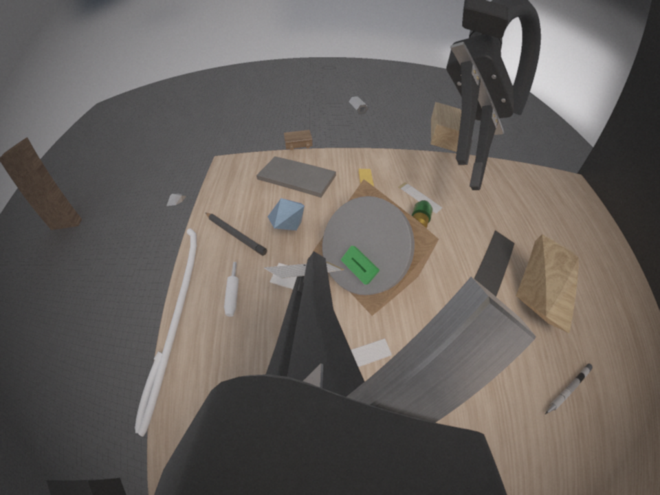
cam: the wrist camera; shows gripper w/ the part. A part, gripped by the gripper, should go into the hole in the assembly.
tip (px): (335, 265)
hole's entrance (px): (358, 264)
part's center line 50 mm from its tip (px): (283, 271)
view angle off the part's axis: 36°
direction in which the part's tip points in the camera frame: [0.60, -0.01, 0.80]
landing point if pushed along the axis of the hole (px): (355, 265)
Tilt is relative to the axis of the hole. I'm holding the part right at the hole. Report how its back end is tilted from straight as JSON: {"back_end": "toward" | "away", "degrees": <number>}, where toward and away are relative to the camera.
{"back_end": "away", "degrees": 3}
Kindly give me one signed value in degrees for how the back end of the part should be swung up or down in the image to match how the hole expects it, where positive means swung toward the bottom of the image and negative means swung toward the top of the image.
-4°
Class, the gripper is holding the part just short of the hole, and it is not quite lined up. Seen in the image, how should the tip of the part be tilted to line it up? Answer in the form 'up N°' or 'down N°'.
down 4°
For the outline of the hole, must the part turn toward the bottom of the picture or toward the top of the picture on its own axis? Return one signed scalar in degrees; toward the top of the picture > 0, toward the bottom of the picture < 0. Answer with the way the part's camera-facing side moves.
-21
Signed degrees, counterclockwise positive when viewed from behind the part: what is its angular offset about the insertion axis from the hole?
+21
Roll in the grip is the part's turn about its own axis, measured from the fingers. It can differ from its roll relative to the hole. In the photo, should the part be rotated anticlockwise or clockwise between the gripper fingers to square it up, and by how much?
It should be rotated 21° clockwise between the fingers.
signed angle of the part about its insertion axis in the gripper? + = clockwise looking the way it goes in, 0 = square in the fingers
-21°
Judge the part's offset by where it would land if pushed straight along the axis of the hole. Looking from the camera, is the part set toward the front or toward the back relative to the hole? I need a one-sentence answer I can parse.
It is set toward the back.
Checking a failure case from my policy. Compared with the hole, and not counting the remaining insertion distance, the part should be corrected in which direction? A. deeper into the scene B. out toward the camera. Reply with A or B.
B
